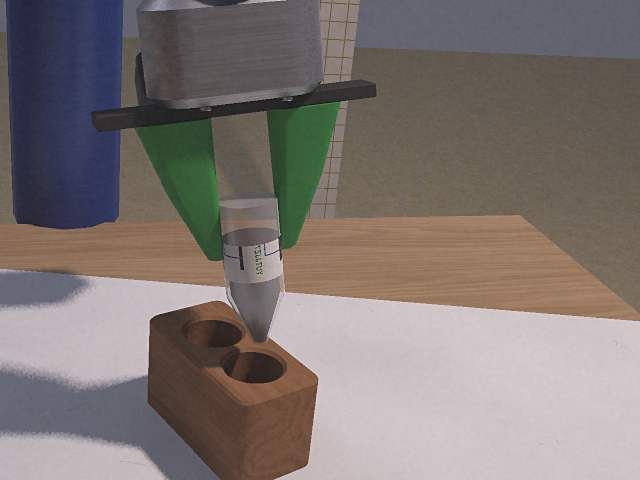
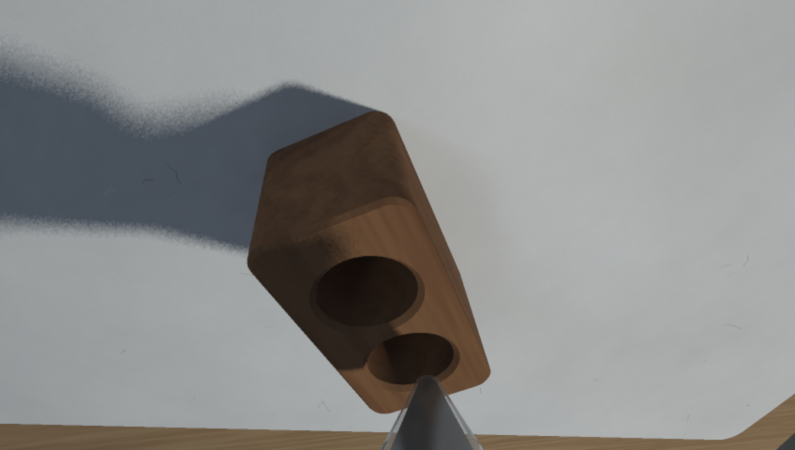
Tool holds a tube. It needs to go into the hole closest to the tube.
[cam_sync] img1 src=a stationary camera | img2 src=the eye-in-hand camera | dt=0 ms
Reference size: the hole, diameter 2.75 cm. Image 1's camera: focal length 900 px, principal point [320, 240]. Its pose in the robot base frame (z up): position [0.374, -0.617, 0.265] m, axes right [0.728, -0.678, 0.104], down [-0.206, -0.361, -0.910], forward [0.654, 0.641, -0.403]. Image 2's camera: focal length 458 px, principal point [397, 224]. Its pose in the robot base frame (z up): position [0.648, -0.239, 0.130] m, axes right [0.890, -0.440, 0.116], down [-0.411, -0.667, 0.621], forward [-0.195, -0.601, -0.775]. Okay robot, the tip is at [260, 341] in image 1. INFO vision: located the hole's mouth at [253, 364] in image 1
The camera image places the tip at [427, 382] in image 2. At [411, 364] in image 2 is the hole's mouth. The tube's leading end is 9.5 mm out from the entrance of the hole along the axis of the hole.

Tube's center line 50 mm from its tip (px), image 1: [250, 237]
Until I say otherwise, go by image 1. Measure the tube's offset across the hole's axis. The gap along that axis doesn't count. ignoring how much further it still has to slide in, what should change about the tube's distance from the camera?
make it closer
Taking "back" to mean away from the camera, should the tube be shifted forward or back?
forward
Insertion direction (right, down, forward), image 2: [-0.12, -0.62, 0.78]
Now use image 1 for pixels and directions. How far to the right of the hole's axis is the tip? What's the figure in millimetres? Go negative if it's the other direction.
+2.1
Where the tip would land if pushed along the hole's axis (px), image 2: [422, 355]
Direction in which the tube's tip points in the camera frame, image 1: [0.06, 0.95, 0.31]
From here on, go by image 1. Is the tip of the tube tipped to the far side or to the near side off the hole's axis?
Near side
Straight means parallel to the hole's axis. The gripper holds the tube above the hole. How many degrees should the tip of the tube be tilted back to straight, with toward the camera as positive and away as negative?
-6°
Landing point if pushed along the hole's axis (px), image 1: [258, 359]
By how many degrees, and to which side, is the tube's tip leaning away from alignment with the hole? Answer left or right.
9 degrees, right
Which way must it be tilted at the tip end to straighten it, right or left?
left
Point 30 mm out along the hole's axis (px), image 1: [258, 306]
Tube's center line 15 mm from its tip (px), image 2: [429, 428]
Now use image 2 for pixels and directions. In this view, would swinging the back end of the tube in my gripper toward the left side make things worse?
Yes
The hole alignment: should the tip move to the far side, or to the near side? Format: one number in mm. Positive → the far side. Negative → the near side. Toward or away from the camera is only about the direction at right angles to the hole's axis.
+3.6
